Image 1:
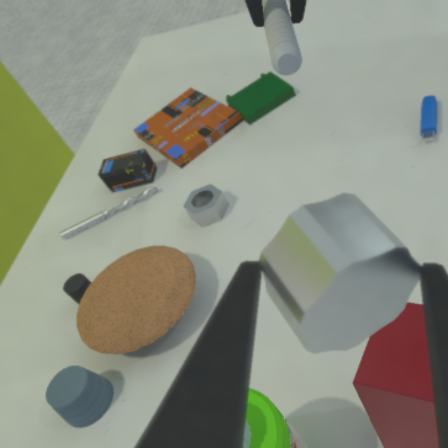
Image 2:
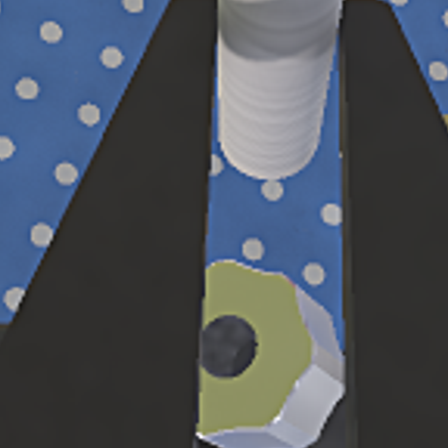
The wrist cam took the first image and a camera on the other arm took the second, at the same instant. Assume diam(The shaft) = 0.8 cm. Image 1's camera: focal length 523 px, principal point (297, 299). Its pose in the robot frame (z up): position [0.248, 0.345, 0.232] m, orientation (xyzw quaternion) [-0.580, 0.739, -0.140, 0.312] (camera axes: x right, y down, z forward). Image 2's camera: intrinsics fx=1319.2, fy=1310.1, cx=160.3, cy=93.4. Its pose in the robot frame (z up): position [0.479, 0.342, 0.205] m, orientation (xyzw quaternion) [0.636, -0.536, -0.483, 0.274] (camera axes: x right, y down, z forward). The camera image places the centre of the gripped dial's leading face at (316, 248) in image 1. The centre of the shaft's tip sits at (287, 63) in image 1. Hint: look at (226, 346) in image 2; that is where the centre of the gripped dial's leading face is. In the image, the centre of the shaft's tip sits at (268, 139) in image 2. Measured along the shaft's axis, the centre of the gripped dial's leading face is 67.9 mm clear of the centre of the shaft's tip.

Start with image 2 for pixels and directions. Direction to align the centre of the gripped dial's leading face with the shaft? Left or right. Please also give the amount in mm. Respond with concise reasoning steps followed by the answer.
Leading end at (226, 346), shaft at (268, 139)
Gap along the axis ≈ 67.9 mm
Pushed straight on, it lands at (228, 151)
Its miss has a component of 38.7 px left
Scale that way ≈ 12.33 px/mm
Offset = 38.7 / 12.33 = 3.1 mm
=> 3.1 mm right
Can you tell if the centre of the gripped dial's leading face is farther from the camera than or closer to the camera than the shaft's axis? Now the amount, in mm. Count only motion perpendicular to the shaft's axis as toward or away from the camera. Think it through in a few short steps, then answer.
Image 2: leading end at (226, 346), shaft at (268, 139)
Image 1: leading end at (316, 248), shaft at (287, 63)
Let g be the gap along the axis, d the offset away from image 2's camera, and s the offset to the right in image 2
s ≈ -3.1 mm
In image 2 it looks 27.0 mm out along the axis: 0.38 g - 0.92 d - 0.04 s = 27.0
In image 1 it looks 30.2 mm out along the axis: 0.47 g + 0.87 d + 0.15 s = 30.2
Solving: g = 67.6 mm, d = -1.3 mm
=> 1.3 mm closer
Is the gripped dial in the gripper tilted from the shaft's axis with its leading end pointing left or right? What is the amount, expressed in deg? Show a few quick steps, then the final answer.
Leading end at (226, 346)
10 mm back along its center line: (254, 364)
If it were straight, that would be at (226, 364)
The difference has a component of 27.2 px right
At about 7.45 px/mm, that's 27.2 / 7.45 = 3.7 mm
Its rear end leans asin(3.7 / 10) = 22° that way, so its leading end points left
=> 22° left
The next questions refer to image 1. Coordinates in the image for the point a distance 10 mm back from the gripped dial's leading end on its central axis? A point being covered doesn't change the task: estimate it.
(347, 285)
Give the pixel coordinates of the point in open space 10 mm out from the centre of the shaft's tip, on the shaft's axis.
(292, 83)
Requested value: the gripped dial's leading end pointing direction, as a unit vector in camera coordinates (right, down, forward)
[-0.49, -0.67, 0.56]
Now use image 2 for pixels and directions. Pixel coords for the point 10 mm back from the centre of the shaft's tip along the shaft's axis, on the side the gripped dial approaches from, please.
(264, 182)
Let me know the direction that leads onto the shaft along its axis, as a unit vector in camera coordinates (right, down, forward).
[-0.04, -0.41, -0.91]
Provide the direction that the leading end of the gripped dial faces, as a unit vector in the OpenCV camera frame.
[-0.40, -0.40, -0.82]
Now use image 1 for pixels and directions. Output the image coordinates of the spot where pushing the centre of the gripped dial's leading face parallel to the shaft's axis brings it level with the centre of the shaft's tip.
(275, 60)
